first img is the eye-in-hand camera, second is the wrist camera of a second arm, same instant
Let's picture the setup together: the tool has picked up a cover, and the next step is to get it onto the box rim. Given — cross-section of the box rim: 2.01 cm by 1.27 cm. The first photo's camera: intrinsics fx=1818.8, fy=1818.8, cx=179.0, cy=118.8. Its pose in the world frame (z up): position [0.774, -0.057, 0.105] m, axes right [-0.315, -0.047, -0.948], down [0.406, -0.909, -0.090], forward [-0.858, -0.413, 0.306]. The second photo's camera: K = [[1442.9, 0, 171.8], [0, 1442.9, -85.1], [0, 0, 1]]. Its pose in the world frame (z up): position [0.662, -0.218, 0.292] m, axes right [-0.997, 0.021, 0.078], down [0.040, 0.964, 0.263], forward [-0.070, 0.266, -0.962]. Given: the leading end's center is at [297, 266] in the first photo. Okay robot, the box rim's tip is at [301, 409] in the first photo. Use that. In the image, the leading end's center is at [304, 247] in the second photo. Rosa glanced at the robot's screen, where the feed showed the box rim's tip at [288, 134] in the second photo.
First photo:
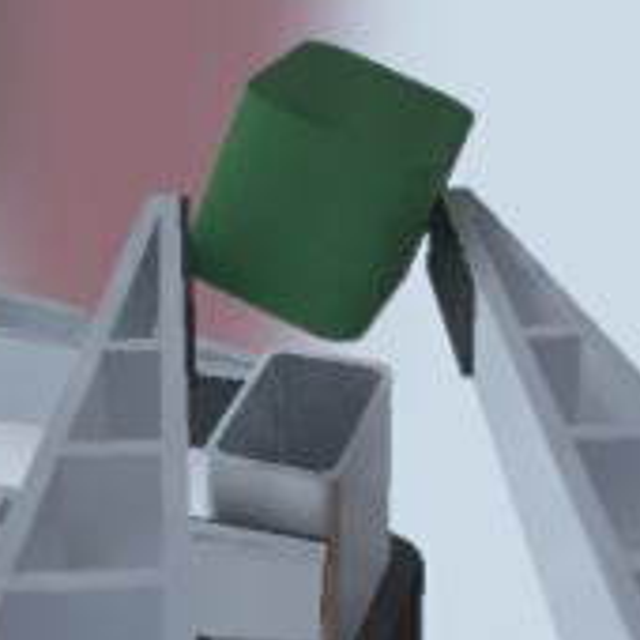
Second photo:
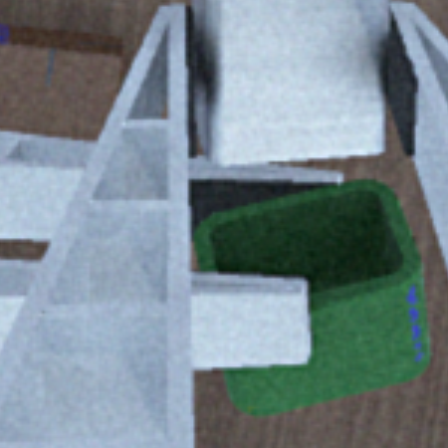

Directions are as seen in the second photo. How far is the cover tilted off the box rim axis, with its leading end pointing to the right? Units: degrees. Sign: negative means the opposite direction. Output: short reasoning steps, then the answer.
Leading end at [304, 247]
10 mm back along its center line: [313, 303]
If it were straight, that would be at [303, 324]
The difference has a component of 10.2 px to the right
At about 8.53 px/mm, that's 10.2 / 8.53 = 1.2 mm
Its back end leans asin(1.2 / 10) = 7° that way, so its leading end points to the left
Answer: -7
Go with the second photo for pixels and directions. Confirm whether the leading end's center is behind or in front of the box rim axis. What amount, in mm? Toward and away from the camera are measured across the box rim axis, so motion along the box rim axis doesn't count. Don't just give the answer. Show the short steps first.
The second photo: leading end at [304, 247], box rim at [288, 134]
The first photo: leading end at [297, 266], box rim at [301, 409]
Let g be the gap along the axis, d the offset away from the second photo's camera, and s the offset to the right in the second photo
s ≈ 1.8 mm
In the second photo it looks 12.8 mm out along the axis: 0.91 g - 0.42 d = 12.8
In the first photo it looks -0.2 mm across the axis (right is positive): 0.99 d + 0.1 s = -0.2
Solving: g = 13.9 mm, d = -0.4 mm
Answer: In front, 0.4 mm
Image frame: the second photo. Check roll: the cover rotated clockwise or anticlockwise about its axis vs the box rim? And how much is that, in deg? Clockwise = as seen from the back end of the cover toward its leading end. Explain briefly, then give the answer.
Across its leading end, its midline runs from [199, 273] to [408, 222]
Matched to the box rim, that would run from [199, 272] to [408, 222]
So it's rolled about 0°
Answer: 0°
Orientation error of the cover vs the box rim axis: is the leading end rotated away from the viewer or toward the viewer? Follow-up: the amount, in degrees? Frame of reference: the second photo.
Toward, 20°
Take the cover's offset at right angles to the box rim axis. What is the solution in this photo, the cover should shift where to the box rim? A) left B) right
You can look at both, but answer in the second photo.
A
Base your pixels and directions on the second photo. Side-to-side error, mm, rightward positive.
1.8 mm
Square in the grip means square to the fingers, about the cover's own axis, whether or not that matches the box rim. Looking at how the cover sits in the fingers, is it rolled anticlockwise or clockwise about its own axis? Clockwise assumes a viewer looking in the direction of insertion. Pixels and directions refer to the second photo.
Clockwise
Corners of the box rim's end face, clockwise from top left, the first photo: [270, 342], [397, 364], [336, 485], [197, 457]
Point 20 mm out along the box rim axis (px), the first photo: [300, 216]
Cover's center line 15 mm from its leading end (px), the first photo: [358, 118]
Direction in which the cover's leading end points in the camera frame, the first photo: [-0.33, 0.88, 0.34]
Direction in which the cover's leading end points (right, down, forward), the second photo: [-0.17, -0.80, -0.58]
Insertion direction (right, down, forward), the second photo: [-0.02, -0.96, -0.28]
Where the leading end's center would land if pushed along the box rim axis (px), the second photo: [305, 136]
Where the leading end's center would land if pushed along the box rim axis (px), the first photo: [298, 397]
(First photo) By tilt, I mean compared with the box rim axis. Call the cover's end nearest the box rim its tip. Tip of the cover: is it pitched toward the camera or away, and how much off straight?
Toward, 5°
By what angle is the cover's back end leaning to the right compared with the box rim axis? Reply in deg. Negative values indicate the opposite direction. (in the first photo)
21
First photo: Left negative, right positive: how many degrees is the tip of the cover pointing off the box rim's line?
-21°
